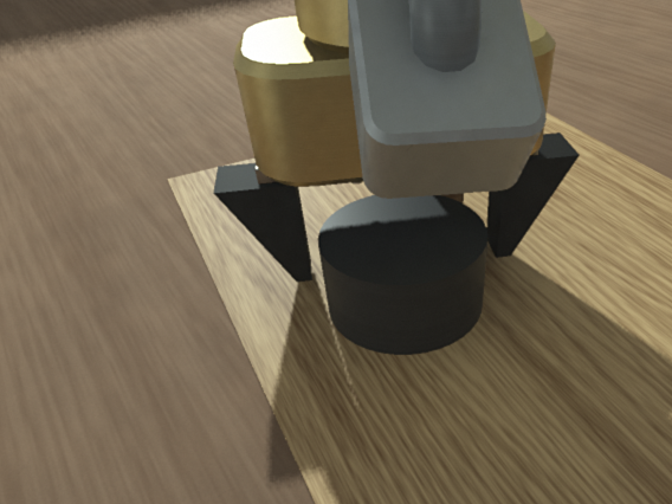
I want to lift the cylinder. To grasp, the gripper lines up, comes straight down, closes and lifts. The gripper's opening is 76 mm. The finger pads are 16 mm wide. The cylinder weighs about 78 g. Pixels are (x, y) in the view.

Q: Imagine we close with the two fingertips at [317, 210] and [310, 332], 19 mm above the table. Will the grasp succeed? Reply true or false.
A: false
